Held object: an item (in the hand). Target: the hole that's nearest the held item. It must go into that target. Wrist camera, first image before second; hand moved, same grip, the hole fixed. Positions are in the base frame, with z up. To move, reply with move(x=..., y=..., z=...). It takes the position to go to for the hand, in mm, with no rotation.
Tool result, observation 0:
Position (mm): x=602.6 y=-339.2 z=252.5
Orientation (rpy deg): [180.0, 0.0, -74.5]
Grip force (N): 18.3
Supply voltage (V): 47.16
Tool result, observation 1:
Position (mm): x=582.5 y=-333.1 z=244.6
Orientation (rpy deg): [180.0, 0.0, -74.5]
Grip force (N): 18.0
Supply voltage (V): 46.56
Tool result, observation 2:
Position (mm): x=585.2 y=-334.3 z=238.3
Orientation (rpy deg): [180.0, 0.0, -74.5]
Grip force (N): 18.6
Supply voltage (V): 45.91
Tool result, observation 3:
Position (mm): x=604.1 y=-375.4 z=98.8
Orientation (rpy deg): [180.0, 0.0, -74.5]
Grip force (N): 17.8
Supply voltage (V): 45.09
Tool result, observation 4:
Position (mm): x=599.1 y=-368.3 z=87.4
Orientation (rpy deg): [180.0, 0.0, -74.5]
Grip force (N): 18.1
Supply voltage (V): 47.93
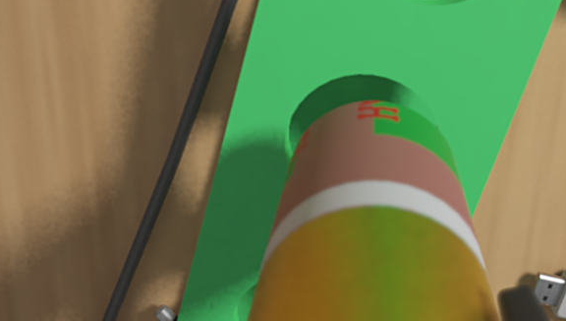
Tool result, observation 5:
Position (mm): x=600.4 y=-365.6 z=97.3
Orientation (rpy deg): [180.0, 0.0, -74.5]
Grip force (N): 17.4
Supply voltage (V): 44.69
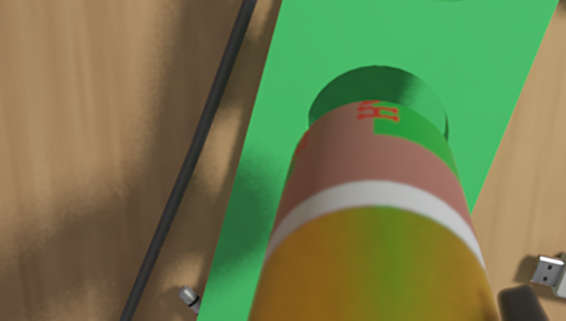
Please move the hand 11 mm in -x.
move(x=589.4, y=-365.6, z=97.3)
